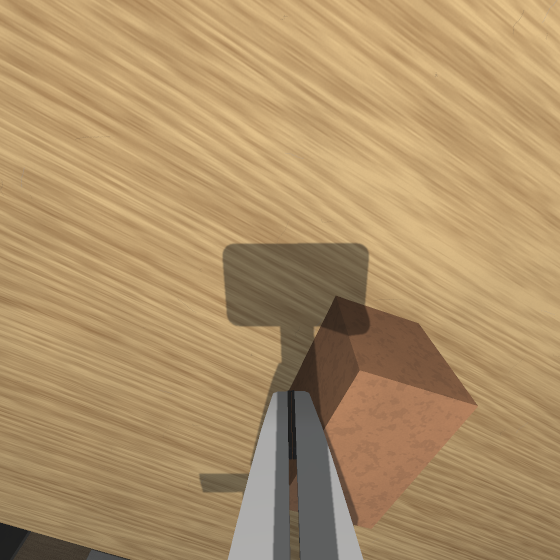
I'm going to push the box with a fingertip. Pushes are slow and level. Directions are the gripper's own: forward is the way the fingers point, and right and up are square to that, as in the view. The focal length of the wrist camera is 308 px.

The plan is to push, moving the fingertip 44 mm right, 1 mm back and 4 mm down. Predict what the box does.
It slides, and turns clockwise by about 30° (seen from above).

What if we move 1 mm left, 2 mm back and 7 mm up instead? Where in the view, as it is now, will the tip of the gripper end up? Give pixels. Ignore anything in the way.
(287, 390)

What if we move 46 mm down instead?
(292, 448)

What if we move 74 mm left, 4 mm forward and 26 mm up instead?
(100, 351)

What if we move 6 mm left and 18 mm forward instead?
(276, 361)

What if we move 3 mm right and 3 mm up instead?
(297, 391)

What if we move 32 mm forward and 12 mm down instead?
(290, 354)
